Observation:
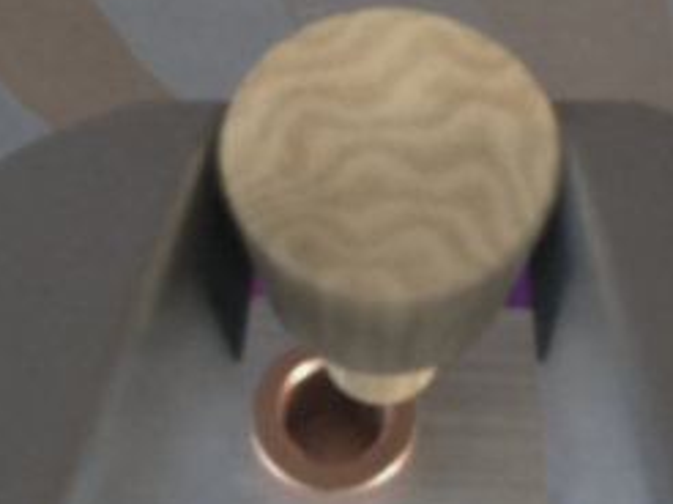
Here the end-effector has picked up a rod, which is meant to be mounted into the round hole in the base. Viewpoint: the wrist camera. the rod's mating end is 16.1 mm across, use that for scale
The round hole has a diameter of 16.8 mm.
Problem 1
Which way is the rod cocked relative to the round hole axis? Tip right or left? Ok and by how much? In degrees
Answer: right, 2 degrees
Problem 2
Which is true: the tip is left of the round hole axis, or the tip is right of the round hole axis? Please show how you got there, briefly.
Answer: Tip at [382, 345], round hole at [335, 409]
Gap along the axis ≈ 21.9 mm
Pushed straight in, it lands at [372, 409]
Its miss has a component of 36.7 px right
Scale that way ≈ 6.22 px/mm
Offset = 36.7 / 6.22 = 5.9 mm
Final answer: right
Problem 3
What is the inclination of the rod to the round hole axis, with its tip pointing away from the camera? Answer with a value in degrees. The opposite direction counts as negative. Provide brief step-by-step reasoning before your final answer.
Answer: Tip at [382, 345]
50 mm back along its center line: [391, 165]
If it were straight, that would be at [425, 71]
The difference has a component of 87.6 px closer to the camera
At about 8.63 px/mm, that's 87.6 / 8.63 = 10.2 mm
Its rear end leans asin(10.2 / 50) = 12° that way, so its tip points farther from the camera
Final answer: 12
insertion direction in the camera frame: [-0.11, 0.59, 0.80]
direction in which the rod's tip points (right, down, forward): [-0.06, 0.41, 0.91]
